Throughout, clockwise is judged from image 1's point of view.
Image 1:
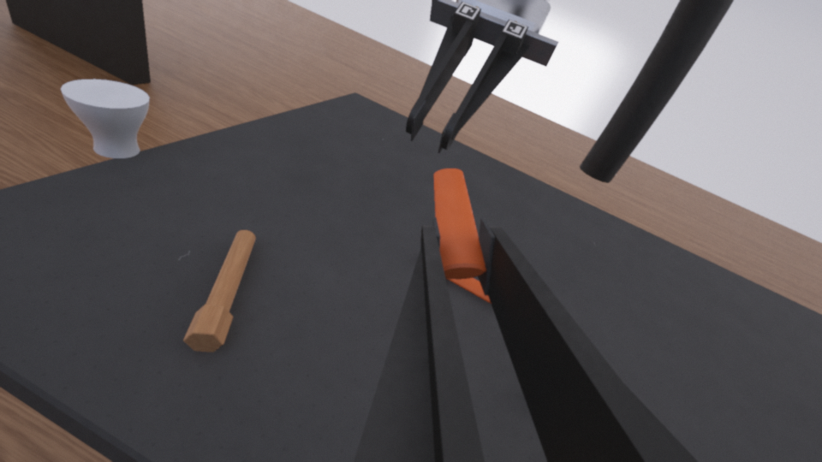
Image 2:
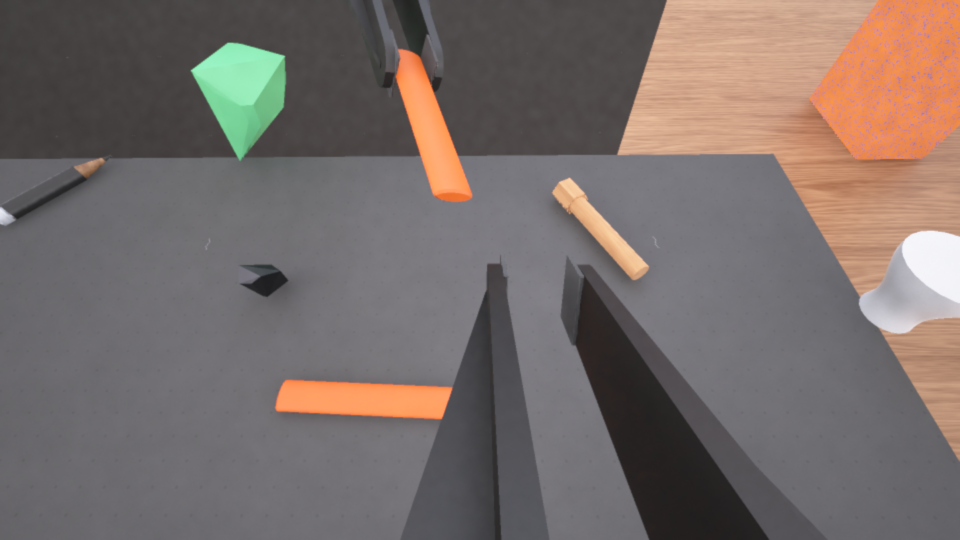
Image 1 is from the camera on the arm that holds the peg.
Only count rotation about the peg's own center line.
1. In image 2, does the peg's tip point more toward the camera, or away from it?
Toward

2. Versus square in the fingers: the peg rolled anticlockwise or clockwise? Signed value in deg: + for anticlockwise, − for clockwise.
6.4

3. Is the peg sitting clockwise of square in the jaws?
No

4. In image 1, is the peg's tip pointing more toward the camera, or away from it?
Away
